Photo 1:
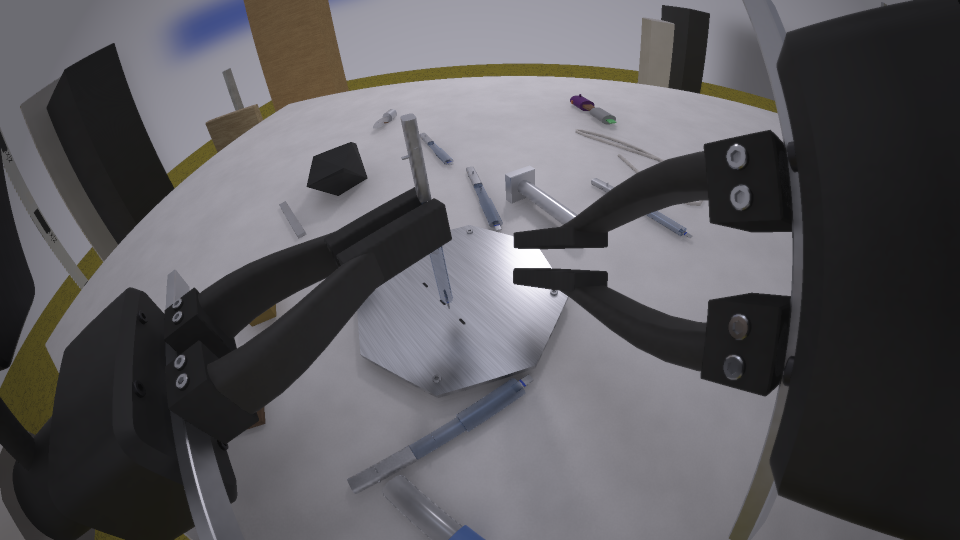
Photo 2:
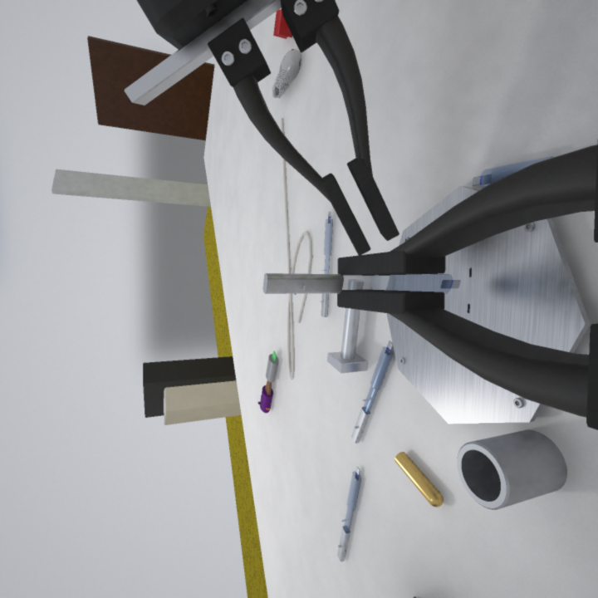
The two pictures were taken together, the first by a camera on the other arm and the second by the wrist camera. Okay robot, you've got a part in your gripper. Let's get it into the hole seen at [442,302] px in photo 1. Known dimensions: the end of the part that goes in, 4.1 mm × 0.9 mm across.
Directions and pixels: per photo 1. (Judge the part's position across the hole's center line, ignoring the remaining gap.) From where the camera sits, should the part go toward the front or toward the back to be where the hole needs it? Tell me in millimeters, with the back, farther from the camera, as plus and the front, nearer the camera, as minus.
+11.7 mm
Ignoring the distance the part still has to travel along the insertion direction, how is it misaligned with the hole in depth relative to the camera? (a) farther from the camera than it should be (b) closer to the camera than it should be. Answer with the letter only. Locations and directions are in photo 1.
b
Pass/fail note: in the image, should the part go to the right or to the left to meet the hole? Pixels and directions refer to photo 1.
To the left
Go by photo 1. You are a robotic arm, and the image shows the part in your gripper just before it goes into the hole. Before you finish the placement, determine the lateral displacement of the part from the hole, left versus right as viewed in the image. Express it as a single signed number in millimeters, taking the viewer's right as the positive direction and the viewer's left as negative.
+2.3 mm
